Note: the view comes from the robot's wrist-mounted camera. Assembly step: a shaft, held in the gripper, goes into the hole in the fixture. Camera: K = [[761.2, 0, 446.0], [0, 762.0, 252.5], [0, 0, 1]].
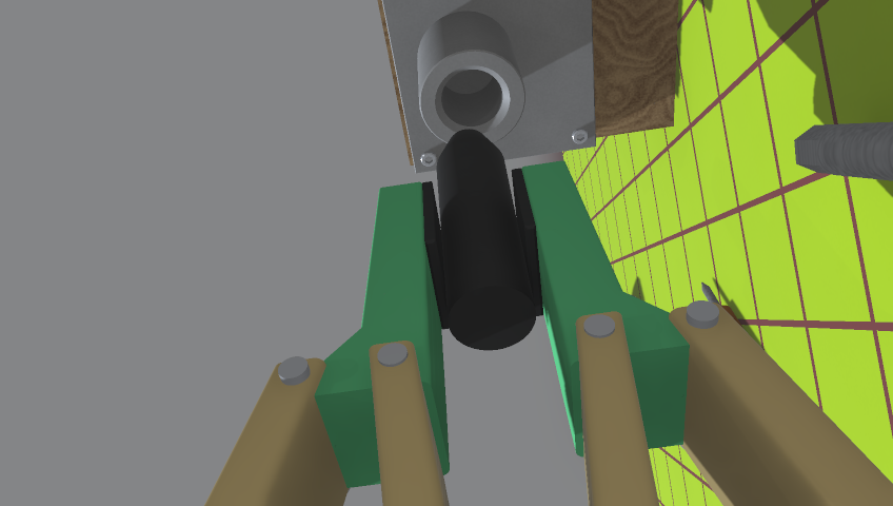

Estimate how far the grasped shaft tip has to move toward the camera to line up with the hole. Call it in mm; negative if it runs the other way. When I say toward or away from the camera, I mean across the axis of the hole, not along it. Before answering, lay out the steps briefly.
Tip at (467, 146), hole at (472, 101)
Gap along the axis ≈ 28.9 mm
Pushed straight in, it lands at (460, 96)
Its miss has a component of 6.4 px toward the camera
Scale that way ≈ 3.28 px/mm
Offset = 6.4 / 3.28 = 2.0 mm
Answer: -2.0

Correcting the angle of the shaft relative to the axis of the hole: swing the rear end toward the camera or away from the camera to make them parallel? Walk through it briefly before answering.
Tip at (467, 146)
50 mm back along its center line: (486, 276)
If it were straight, that would be at (485, 268)
The difference has a component of 8.1 px away from the camera
At about 3.98 px/mm, that's 8.1 / 3.98 = 2.0 mm
Its rear end leans asin(2.0 / 50) = 2° that way, so its tip points toward the camera
Answer: toward
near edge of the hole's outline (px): (468, 72)
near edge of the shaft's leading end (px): (464, 129)
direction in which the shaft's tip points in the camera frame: [-0.05, -0.62, 0.78]
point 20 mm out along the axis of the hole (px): (478, 134)
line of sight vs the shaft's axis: 31°
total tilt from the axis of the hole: 2°
